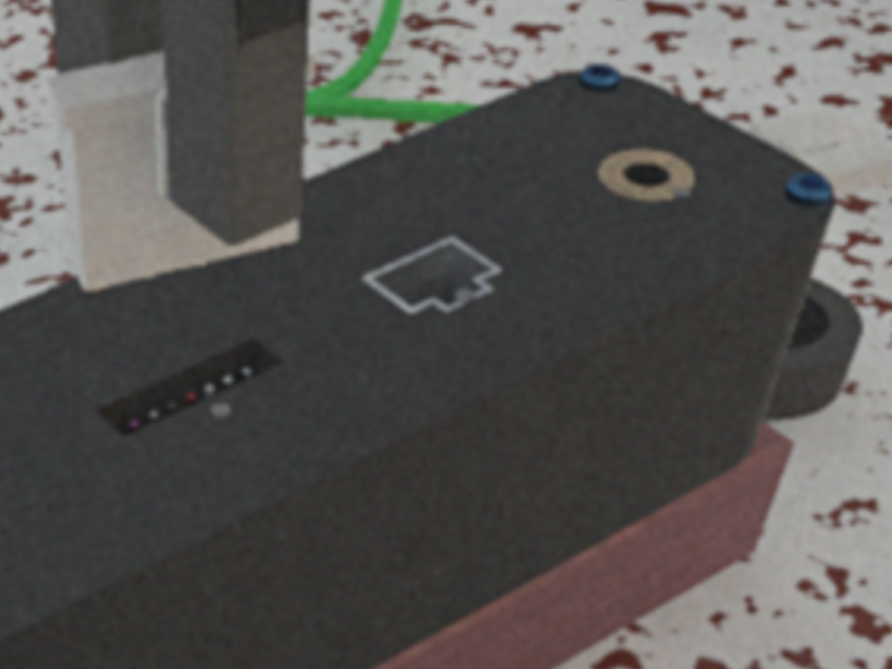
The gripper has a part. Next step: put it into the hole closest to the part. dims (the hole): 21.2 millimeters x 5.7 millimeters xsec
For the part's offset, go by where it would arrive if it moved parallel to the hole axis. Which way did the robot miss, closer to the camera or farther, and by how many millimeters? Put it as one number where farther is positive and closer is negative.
-11.6 mm
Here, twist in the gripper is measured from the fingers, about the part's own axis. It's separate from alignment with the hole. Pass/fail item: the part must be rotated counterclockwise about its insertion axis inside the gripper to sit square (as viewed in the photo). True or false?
True
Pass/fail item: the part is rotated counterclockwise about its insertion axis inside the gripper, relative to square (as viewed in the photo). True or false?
False
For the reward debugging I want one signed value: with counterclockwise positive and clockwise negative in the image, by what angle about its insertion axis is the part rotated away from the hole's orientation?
-15°
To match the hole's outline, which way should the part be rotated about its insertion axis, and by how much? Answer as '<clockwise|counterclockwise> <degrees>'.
counterclockwise 15
